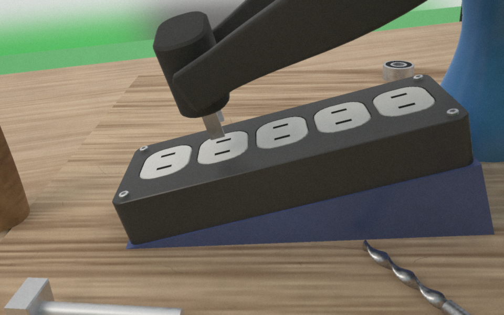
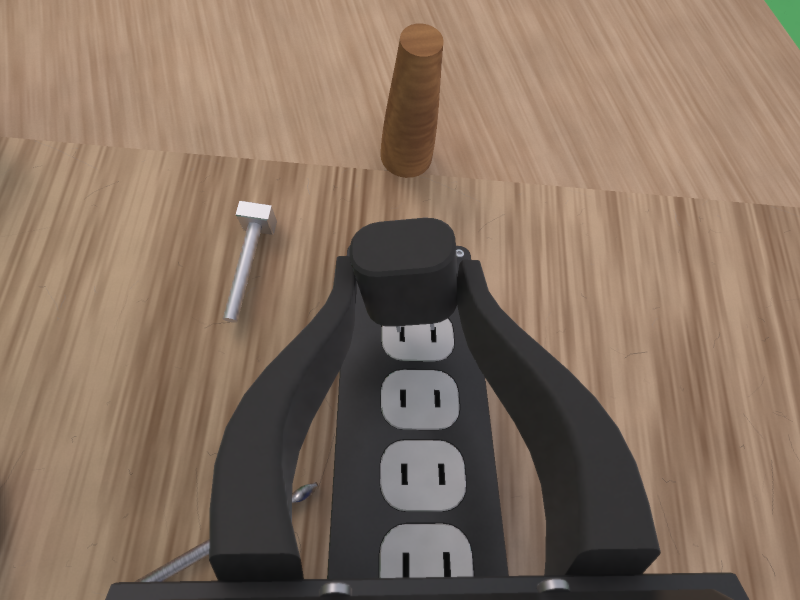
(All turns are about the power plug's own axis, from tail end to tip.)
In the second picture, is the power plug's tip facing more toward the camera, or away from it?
Away
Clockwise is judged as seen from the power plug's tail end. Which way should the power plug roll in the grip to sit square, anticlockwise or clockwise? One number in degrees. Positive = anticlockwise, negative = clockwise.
0
